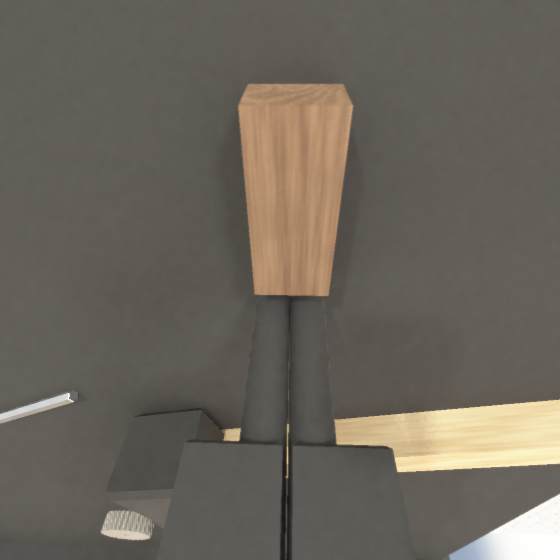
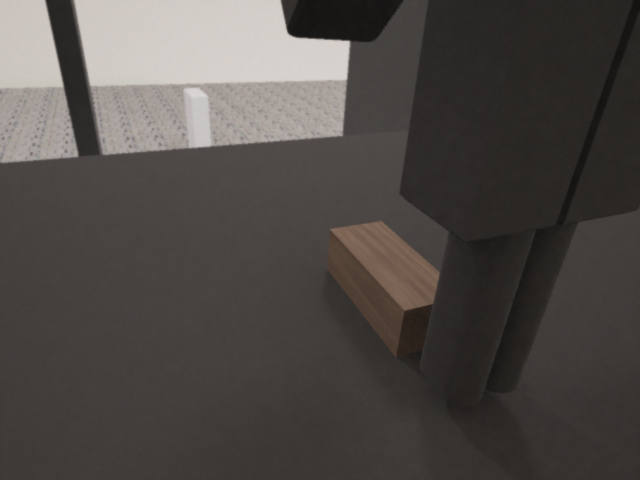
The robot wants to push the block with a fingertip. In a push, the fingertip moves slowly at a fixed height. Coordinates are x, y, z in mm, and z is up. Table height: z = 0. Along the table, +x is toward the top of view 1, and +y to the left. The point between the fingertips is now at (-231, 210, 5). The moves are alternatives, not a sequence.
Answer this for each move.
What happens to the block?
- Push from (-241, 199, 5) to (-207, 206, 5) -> It slides along with almost no turn.
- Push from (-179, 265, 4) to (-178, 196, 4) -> It slides, and turns clockwise by about 65° (seen from above).
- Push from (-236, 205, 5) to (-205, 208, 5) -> It slides along with almost no turn.
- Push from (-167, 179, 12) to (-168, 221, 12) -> It slides, and turns counterclockwise by about 55° (seen from above).
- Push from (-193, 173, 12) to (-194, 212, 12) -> It slides, and turns clockwise by about 30° (seen from above).
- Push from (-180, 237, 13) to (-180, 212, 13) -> It slides, and turns clockwise by about 30° (seen from above).
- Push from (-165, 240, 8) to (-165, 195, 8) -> It slides, and turns clockwise by about 55° (seen from above).
